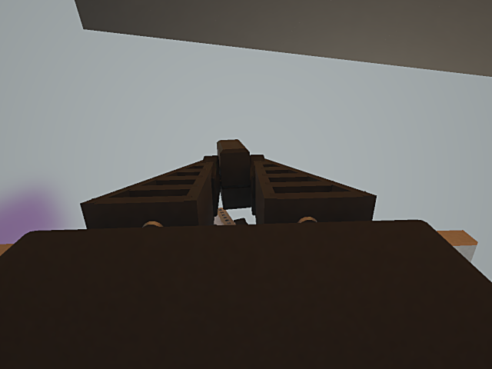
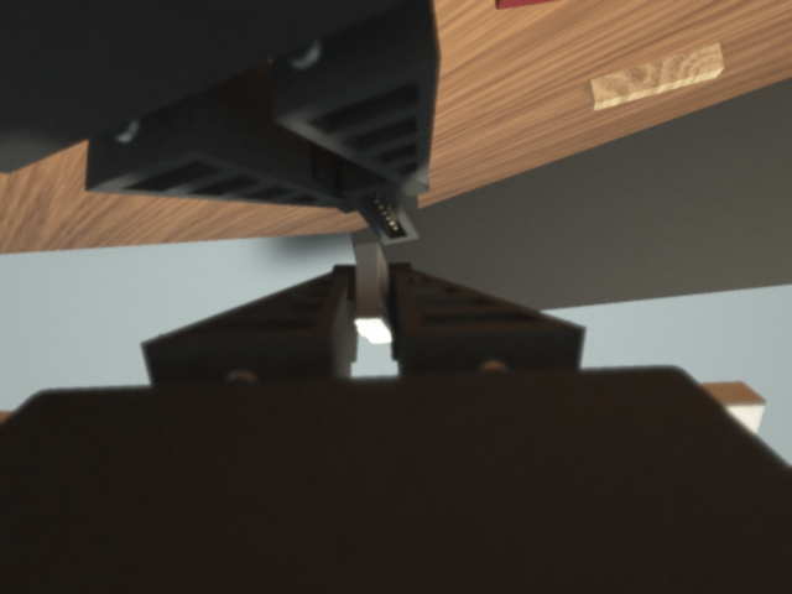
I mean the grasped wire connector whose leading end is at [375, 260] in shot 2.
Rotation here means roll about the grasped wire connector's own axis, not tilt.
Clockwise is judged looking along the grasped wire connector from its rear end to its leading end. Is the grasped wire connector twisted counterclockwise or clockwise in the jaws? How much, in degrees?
8 degrees counterclockwise
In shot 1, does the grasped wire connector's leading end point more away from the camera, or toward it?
Toward
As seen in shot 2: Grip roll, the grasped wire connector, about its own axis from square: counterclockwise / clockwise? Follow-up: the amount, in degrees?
8 degrees counterclockwise
